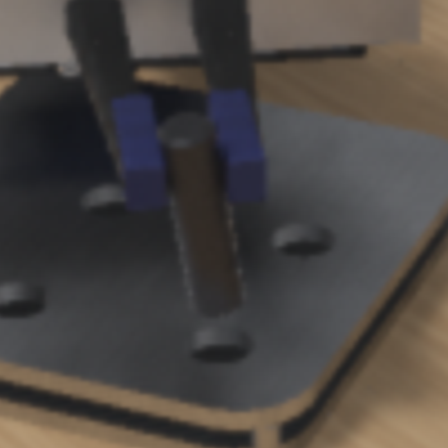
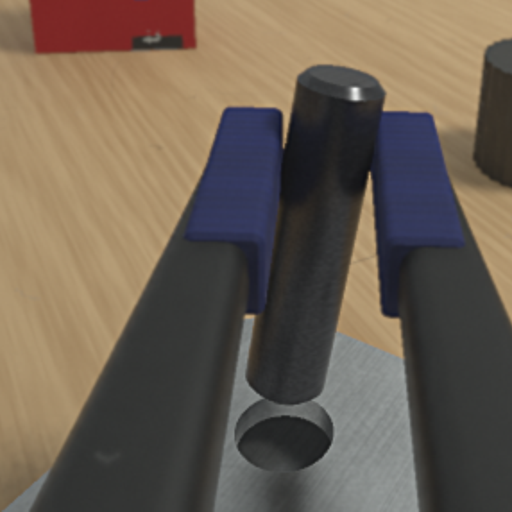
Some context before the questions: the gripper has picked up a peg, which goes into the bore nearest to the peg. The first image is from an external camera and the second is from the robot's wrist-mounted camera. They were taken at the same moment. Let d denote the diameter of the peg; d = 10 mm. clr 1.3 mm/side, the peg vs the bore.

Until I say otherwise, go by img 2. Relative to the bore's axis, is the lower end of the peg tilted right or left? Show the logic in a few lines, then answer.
Lower end at [283, 383]
30 mm back along its center line: [327, 159]
If it were straight, that would be at [285, 169]
The difference has a component of 42.5 px right
At about 9.07 px/mm, that's 42.5 / 9.07 = 4.7 mm
Its top leans asin(4.7 / 30) = 9° that way, so its lower end points left
Final answer: Left
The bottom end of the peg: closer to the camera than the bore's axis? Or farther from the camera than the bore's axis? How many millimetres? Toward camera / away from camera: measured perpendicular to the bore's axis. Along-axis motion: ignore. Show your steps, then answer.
Img 2: lower end at [283, 383], bore at [284, 431]
Img 1: lower end at [219, 304], bore at [219, 344]
Let g be the gap along the axis, d the offset away from img 2's camera, and s the offset to the right in img 2
s ≈ -0.1 mm
In img 2 it looks 5.4 mm out along the axis: 0.69 g + 0.72 d = 5.4
In img 1 it looks 7.3 mm out along the axis: 0.84 g - 0.53 d - 0.09 s = 7.3
Solving: g = 8.4 mm, d = -0.5 mm
Final answer: 0.5 mm closer
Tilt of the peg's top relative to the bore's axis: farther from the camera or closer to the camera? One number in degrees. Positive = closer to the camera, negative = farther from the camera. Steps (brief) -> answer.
If it were straight, the peg would be seen about 47° from end-on
It's seen about 53° from end-on
Its top leans 53 - 47 = 6° farther from the camera, so its lower end points closer to the camera
Final answer: -6
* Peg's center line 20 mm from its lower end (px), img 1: [202, 217]
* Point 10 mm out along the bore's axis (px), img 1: [219, 298]
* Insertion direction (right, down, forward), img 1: [-0.02, 0.87, 0.50]
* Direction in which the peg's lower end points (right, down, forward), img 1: [0.11, 0.79, 0.61]
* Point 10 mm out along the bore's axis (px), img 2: [284, 370]
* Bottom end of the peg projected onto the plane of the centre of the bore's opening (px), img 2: [283, 434]
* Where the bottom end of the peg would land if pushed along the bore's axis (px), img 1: [219, 343]
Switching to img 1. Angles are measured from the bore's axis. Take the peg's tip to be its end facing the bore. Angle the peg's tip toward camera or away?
toward
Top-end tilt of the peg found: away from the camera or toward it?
The top end is tilted 7° toward the camera.
